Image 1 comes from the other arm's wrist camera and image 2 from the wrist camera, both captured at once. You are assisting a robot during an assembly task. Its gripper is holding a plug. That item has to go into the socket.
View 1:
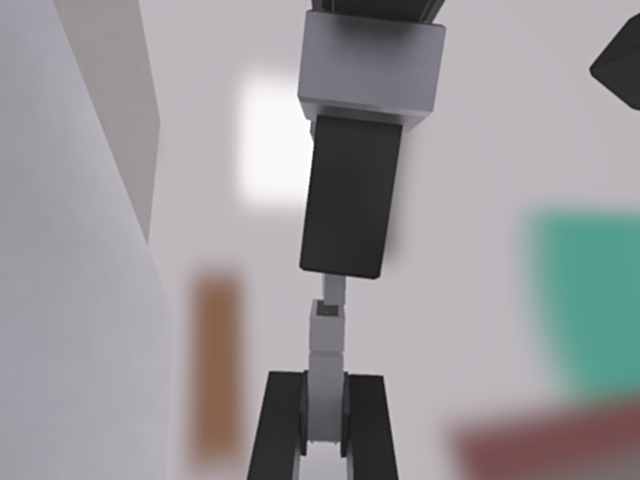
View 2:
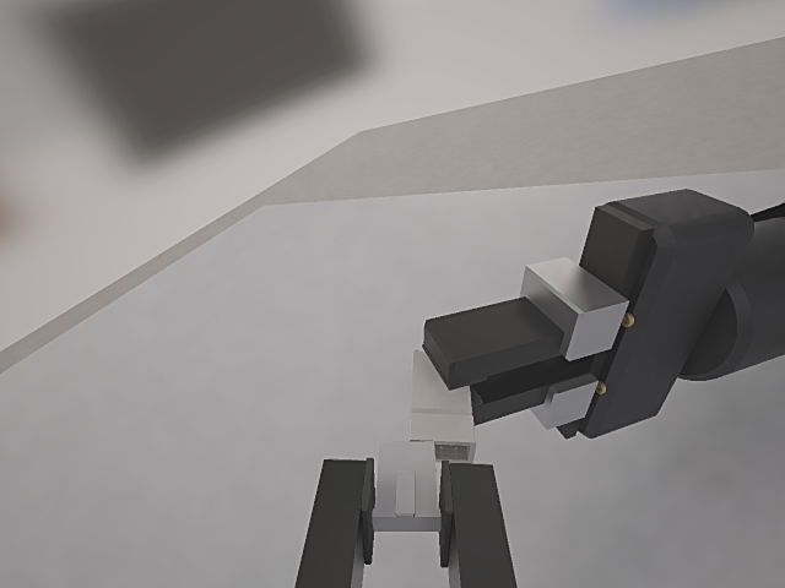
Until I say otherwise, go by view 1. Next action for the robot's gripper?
Roll the plug 4.6° clockwise, as seen from its back end. Shift the plug 1.5 mm left and 10.0 mm to the near side. Then slide it straight in.
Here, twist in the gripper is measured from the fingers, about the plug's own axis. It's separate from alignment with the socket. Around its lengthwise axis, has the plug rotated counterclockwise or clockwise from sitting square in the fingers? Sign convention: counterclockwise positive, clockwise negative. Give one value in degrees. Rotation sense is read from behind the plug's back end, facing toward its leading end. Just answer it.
4.6
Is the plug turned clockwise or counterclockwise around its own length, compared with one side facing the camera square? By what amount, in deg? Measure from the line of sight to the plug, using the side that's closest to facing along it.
Counterclockwise, 5.2°
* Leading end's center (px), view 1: (332, 298)
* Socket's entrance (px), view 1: (327, 307)
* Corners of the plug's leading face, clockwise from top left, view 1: (321, 291), (340, 291), (345, 305), (324, 305)
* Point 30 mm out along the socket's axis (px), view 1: (330, 211)
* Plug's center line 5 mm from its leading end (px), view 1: (333, 283)
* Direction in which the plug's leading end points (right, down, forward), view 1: [-0.01, 0.99, 0.13]
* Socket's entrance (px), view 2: (441, 452)
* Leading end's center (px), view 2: (407, 447)
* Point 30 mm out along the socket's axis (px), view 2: (446, 565)
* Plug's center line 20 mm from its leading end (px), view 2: (406, 518)
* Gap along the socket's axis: 0.3 mm
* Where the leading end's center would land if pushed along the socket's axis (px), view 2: (407, 447)
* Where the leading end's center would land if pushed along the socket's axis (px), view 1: (332, 298)
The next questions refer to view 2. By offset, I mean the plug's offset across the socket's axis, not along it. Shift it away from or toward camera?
Away
